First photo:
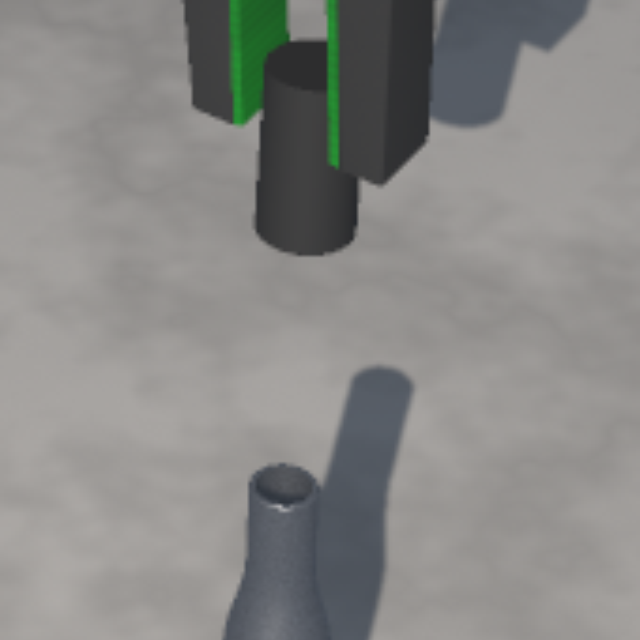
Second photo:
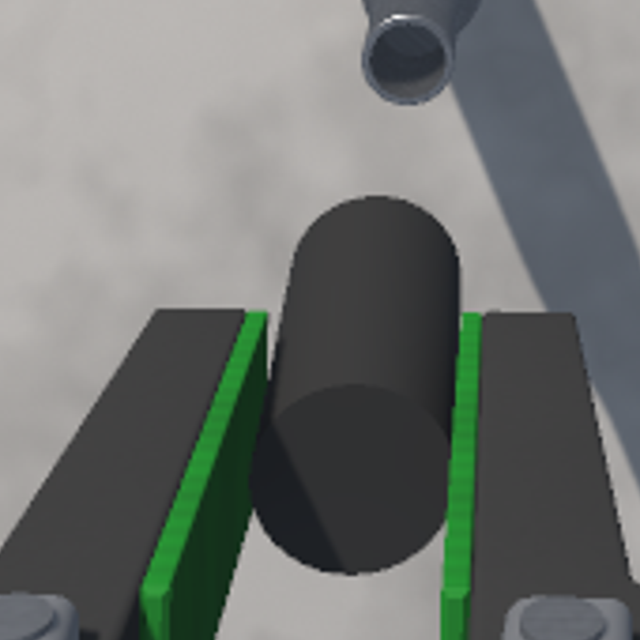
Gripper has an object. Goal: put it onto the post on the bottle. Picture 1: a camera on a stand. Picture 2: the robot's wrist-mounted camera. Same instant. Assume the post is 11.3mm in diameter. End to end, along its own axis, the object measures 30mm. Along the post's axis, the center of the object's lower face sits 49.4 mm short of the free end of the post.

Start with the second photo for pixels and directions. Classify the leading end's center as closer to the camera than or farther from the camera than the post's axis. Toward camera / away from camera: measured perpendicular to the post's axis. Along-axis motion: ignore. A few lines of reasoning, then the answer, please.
The second photo: leading end at x=376, y=274, post at x=407, y=60
The first photo: leading end at x=305, y=229, post at x=284, y=485
Let g be the gap along the axis, d the offset away from the second photo's camera, and s the offset to the right in the second photo
s ≈ 0.6 mm
In the second photo it looks 19.3 mm out along the axis: 0.34 g + 0.94 d = 19.3
In the first photo it looks 39.5 mm out along the axis: 0.77 g + 0.49 d + 0.42 s = 39.5
Solving: g = 49.2 mm, d = 2.7 mm
=> farther
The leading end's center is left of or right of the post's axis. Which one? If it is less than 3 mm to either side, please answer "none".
none
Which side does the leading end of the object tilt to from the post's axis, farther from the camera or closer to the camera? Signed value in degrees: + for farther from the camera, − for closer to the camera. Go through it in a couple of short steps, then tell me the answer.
Leading end at x=376, y=274
20 mm back along its center line: x=361, y=404
If it were straight, that would be at x=356, y=388
The difference has a component of 15.3 px farther from the camera
At about 11.89 px/mm, that's 15.3 / 11.89 = 1.3 mm
Its rear end leans asin(1.3 / 20) = 4° that way, so its leading end points closer to the camera
=> -4
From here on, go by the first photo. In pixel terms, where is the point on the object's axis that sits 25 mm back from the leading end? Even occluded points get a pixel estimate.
x=314, y=91
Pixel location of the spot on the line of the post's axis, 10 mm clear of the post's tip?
x=286, y=437
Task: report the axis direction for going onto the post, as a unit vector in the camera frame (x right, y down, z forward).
[0.02, 0.85, 0.52]
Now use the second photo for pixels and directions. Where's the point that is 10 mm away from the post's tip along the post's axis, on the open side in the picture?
x=402, y=90
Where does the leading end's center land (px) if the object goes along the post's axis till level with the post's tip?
x=408, y=84
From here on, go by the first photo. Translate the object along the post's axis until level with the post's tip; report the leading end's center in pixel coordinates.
x=293, y=475
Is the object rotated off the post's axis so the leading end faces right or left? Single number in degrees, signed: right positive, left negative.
-1
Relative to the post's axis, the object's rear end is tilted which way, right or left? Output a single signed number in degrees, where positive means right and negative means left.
+1
